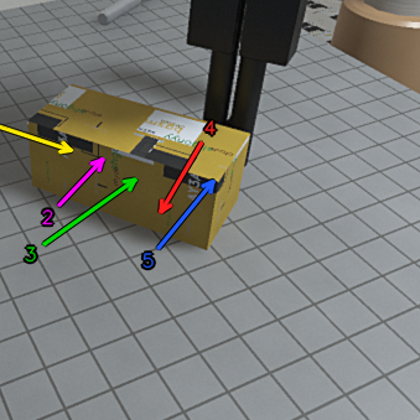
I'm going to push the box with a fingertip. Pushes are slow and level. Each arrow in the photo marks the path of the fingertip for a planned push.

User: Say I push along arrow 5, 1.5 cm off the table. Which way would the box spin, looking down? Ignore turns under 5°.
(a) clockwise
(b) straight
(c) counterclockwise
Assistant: c
